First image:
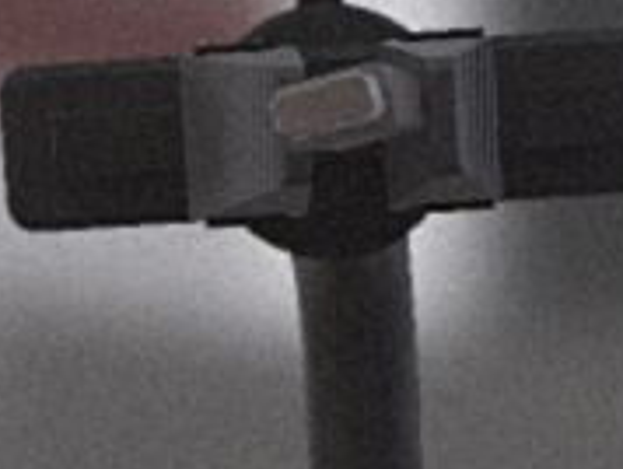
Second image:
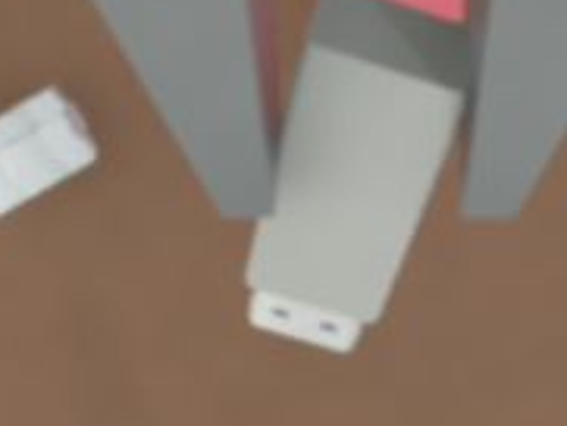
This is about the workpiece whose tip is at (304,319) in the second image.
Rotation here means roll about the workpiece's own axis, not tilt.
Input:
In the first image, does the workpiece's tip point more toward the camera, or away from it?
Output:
toward
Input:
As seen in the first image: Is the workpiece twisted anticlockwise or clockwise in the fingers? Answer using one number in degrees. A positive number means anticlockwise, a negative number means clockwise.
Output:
11
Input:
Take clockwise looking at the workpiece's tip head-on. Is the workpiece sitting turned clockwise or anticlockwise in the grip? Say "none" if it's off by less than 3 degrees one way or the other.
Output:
anticlockwise
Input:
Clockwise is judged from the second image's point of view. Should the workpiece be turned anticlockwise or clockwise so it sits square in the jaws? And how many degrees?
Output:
11 degrees anticlockwise
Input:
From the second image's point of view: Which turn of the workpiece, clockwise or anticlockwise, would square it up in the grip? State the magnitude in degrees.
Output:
11 degrees anticlockwise
